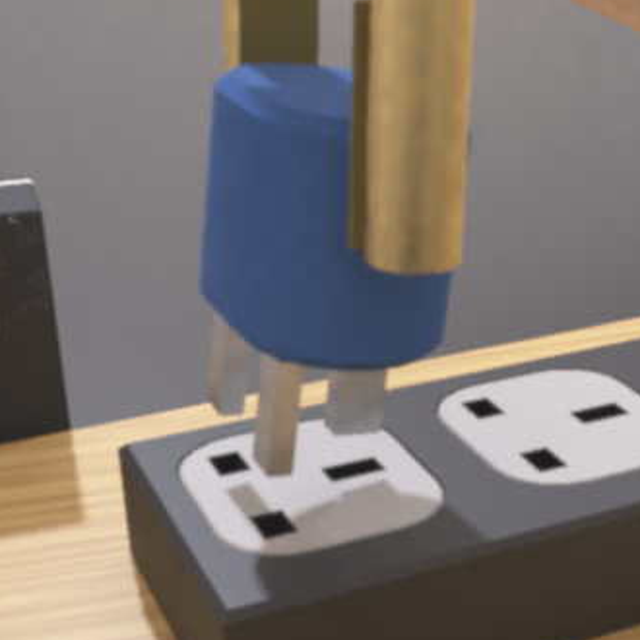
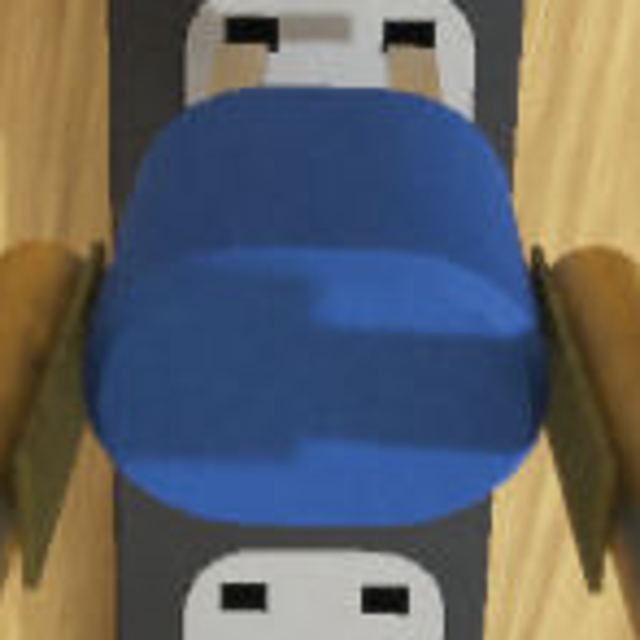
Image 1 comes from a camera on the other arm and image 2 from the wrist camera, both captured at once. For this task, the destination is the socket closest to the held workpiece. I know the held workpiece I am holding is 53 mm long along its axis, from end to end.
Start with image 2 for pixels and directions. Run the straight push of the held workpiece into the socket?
Not yet. Tilt the held workpiece's tail end 9° closer to the camera, pivoting on its tip. Then guide it straight in.
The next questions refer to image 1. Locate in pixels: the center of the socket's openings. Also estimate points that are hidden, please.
(308, 479)
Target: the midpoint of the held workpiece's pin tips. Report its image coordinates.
(306, 433)
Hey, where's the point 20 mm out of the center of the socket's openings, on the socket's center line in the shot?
(301, 362)
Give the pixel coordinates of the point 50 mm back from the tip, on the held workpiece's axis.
(340, 114)
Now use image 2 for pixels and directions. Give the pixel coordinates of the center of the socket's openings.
(328, 101)
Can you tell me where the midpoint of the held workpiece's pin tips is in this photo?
(325, 121)
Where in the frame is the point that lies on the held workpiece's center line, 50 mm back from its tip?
(315, 385)
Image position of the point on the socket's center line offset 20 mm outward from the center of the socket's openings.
(329, 155)
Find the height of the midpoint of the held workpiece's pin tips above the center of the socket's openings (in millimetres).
8.1 mm
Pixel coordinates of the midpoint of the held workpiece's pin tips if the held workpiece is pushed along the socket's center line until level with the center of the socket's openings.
(325, 101)
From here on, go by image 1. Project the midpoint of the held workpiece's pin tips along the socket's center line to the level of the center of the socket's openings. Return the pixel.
(309, 480)
